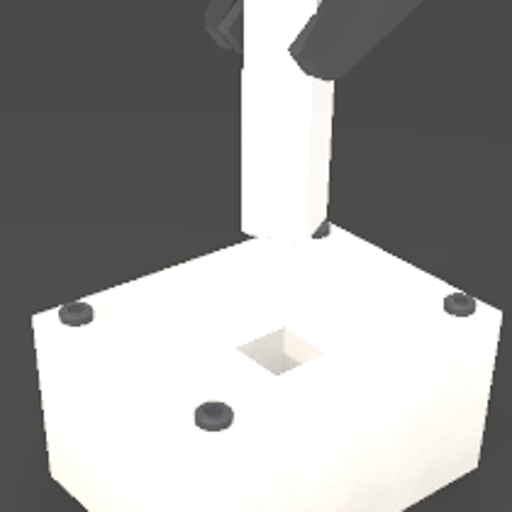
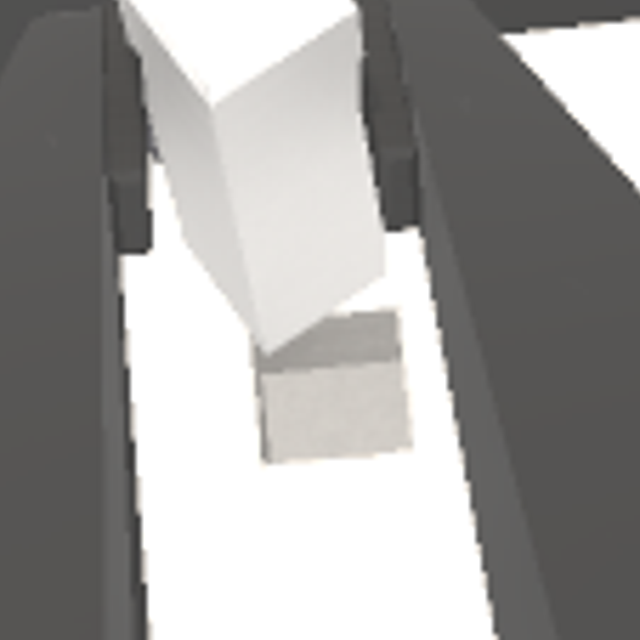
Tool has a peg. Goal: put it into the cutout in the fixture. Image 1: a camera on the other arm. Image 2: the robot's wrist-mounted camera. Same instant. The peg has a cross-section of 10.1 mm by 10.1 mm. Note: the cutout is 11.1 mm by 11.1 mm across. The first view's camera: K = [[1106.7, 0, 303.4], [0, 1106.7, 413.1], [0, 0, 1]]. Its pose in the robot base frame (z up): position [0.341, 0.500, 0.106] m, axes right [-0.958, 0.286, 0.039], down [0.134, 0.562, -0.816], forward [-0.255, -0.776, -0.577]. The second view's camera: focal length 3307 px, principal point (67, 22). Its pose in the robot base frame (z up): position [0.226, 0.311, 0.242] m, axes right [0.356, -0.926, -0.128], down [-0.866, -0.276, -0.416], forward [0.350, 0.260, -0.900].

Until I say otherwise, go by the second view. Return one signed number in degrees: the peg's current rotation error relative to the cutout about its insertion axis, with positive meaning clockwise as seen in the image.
-29
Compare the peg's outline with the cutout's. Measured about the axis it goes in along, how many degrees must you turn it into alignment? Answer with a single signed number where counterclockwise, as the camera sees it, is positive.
-29 degrees
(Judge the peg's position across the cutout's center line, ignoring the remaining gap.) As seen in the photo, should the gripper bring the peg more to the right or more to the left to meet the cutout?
It should bring it more to the right.
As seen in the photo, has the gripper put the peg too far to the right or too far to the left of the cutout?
It has put it too far to the left.
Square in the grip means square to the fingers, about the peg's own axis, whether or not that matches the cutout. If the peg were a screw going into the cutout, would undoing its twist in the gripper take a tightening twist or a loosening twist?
It would take a tightening twist of 29 degrees.
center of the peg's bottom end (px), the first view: (284, 227)
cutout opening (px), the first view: (280, 348)
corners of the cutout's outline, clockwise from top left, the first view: (233, 345), (284, 324), (327, 351), (276, 374)
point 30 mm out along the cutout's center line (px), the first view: (286, 180)
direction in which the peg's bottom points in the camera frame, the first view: [-0.04, 0.82, 0.58]
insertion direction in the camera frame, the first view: [-0.04, 0.82, 0.58]
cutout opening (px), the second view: (329, 384)
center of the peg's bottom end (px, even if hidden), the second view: (286, 260)
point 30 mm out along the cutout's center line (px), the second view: (303, 240)
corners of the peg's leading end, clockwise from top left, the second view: (196, 246), (303, 176), (376, 274), (269, 346)
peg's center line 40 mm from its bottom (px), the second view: (238, 15)
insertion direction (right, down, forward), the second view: [0.13, 0.42, 0.90]
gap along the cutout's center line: 23.1 mm
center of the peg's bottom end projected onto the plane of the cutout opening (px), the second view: (307, 369)
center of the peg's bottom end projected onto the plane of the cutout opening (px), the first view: (280, 355)
